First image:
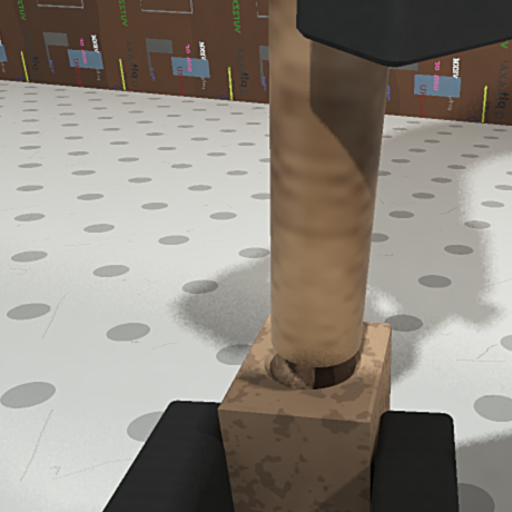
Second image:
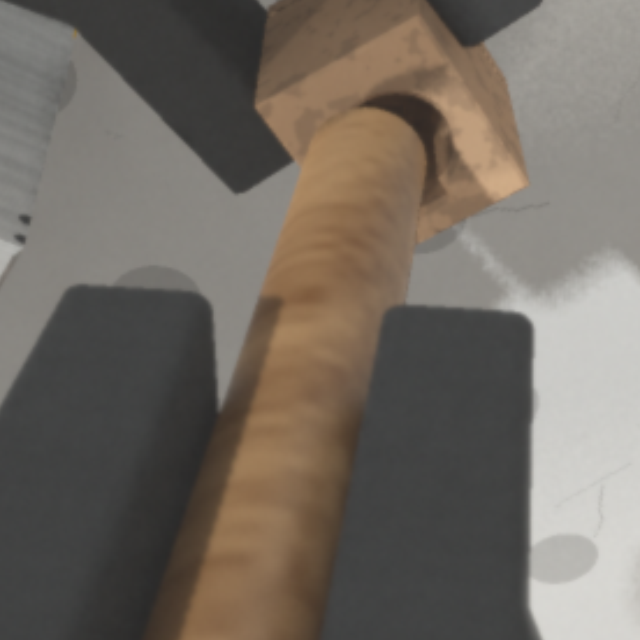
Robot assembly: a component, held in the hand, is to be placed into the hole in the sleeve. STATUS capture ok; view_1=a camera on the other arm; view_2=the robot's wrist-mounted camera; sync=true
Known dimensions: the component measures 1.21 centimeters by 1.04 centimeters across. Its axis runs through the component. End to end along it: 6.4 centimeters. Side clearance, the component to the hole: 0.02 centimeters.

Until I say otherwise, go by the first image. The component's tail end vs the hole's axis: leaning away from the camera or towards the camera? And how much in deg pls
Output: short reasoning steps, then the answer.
Tip at (316, 337)
20 mm back along its center line: (324, 177)
If it were straight, that would be at (306, 168)
The difference has a component of 7.0 px towards the camera
At about 3.39 px/mm, that's 7.0 / 3.39 = 2.1 mm
Its tail end leans asin(2.1 / 20) = 6° that way, so its tip points away from the camera
Answer: Towards, 6°
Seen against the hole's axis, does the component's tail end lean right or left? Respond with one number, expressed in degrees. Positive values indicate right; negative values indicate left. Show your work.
Tip at (316, 337)
20 mm back along its center line: (324, 177)
If it were straight, that would be at (306, 168)
The difference has a component of 16.6 px right
At about 10.26 px/mm, that's 16.6 / 10.26 = 1.6 mm
Its tail end leans asin(1.6 / 20) = 5° that way, so its tip points left
Answer: 5
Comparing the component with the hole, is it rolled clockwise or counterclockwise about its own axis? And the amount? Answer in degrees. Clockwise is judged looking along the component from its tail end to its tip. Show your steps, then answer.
Across its tip, its midline runs from (272, 330) to (360, 344)
Matched to the hole, that would run from (272, 330) to (360, 344)
So it's rolled about 0°
Answer: 0°
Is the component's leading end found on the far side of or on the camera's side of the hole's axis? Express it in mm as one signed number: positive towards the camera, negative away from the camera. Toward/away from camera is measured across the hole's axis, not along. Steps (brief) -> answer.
The first image: tip at (316, 337), hole at (313, 360)
The second image: tip at (367, 160), hole at (395, 148)
Let g be the gap along the axis, d the offset away from the first image's camera, and s the offset to the right in the first image
s ≈ 0.6 mm
In the first image it looks 2.6 mm out along the axis: 0.82 g + 0.57 d = 2.6
In the second image it looks -2.6 mm across the axis (right is positive): 0.68 d - 0.74 s = -2.6
Solving: g = 5.4 mm, d = -3.2 mm
Answer: 3.2
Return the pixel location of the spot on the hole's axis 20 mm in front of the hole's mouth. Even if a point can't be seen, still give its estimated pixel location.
(303, 208)
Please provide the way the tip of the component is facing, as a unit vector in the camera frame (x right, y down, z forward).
[-0.12, 0.78, 0.61]
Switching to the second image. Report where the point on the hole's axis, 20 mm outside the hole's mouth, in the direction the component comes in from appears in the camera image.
(403, 272)
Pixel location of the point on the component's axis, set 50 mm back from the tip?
(257, 598)
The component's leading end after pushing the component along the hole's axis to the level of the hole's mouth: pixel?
(366, 131)
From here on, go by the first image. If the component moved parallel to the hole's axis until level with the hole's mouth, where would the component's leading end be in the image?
(318, 375)
